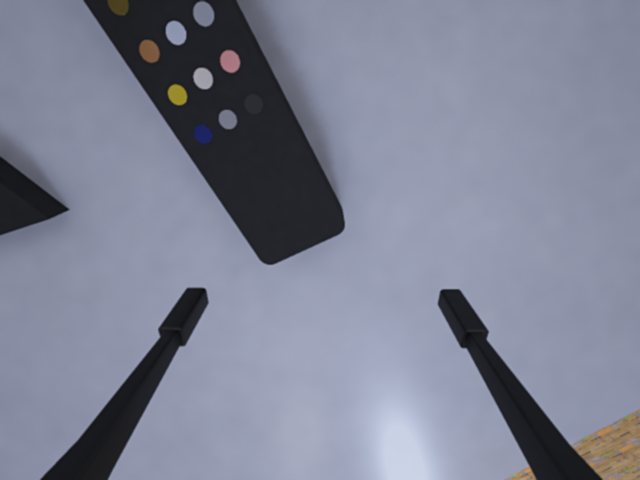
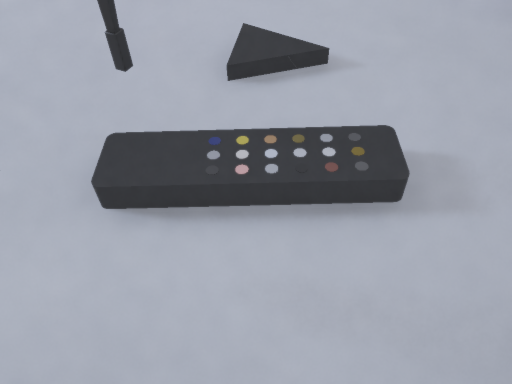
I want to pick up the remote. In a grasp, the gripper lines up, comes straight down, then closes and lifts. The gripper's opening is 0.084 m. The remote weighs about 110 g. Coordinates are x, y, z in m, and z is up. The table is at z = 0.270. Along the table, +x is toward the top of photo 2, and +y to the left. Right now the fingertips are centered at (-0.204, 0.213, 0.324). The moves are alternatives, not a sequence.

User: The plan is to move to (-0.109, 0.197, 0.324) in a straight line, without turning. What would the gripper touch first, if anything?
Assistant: Nothing

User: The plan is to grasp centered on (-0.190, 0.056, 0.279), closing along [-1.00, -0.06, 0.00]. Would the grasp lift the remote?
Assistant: Yes.

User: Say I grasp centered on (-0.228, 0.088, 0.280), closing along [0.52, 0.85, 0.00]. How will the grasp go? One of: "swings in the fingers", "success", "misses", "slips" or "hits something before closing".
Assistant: hits something before closing

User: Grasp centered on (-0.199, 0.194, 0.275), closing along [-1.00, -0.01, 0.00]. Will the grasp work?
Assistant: Yes.

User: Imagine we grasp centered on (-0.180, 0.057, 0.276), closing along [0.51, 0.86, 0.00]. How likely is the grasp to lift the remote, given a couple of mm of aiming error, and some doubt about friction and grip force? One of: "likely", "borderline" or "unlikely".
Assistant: unlikely

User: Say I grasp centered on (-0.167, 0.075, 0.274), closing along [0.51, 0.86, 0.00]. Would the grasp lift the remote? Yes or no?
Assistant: No

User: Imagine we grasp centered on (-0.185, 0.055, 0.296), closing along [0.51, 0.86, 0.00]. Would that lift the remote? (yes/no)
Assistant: no

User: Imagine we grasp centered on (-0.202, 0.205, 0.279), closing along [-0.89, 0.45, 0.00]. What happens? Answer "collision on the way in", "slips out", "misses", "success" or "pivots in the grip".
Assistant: slips out

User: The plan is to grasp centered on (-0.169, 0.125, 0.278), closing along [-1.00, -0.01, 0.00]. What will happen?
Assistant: A finger hits the remote on the way in.

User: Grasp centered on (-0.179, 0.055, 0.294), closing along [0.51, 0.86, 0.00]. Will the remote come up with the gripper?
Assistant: No
